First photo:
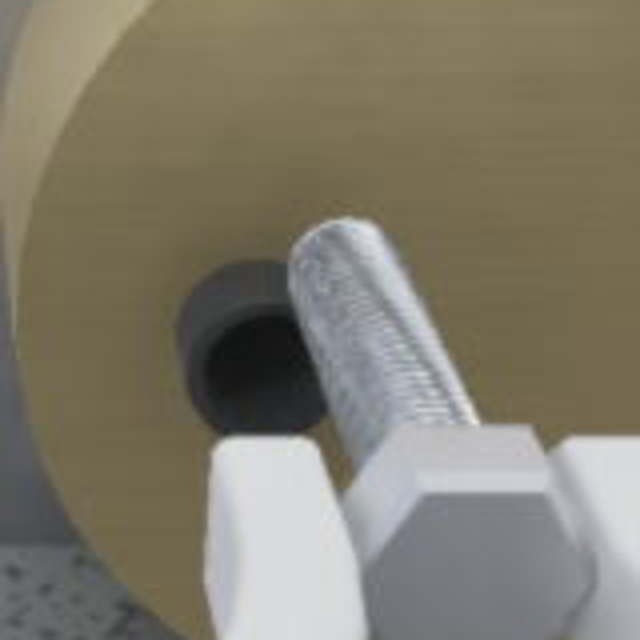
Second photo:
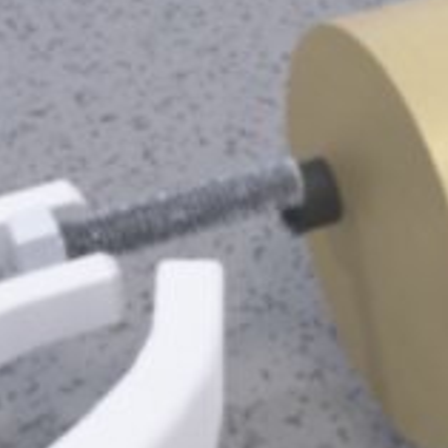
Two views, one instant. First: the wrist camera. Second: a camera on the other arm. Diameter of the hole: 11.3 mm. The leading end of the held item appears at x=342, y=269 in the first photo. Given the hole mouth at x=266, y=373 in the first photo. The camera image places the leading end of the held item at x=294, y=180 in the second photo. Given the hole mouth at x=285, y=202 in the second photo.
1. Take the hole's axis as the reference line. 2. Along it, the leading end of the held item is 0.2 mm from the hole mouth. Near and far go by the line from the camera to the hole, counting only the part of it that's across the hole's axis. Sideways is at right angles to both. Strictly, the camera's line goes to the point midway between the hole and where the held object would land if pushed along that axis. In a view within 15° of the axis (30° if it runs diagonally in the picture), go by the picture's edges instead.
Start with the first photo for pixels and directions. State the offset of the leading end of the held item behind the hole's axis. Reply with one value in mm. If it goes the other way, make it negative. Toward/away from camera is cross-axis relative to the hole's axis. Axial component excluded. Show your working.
The first photo: tip at x=342, y=269, hole at x=266, y=373
The second photo: tip at x=294, y=180, hole at x=285, y=202
Let g be the gap along the axis, d the offset away from the first photo's camera, and s the offset to the right in the first photo
s ≈ 9.2 mm
In the first photo it looks -6.5 mm out along the axis: 0.43 g + 0.9 d - 0.04 s = -6.5
In the second photo it looks -2.9 mm out along the axis: 0.96 g + 0.09 d - 0.27 s = -2.9
Solving: g = 0.2 mm, d = -6.9 mm
Final answer: -6.9

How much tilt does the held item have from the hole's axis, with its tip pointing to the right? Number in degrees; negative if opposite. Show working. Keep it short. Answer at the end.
Tip at x=342, y=269
50 mm back along its center line: x=455, y=541
If it were straight, that would be at x=459, y=540
The difference has a component of 3.6 px to the left
At about 14.99 px/mm, that's 3.6 / 14.99 = 0.2 mm
Its rear end leans asin(0.2 / 50) = 0° that way
Final answer: 0

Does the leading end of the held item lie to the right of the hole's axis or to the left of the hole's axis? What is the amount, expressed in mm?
9.2 mm right

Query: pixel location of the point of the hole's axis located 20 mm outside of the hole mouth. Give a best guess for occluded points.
x=299, y=473

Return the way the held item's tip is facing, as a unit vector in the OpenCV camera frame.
[0.01, -0.47, 0.88]

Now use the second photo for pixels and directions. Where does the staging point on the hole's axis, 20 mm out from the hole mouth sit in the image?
x=192, y=229

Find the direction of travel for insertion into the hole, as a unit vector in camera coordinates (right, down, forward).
[0.94, -0.29, 0.20]

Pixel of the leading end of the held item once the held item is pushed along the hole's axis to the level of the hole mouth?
x=295, y=180

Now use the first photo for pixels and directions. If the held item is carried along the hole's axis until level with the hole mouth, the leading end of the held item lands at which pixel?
x=342, y=269

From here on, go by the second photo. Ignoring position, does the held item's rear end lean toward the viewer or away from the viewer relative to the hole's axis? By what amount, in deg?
0 deg
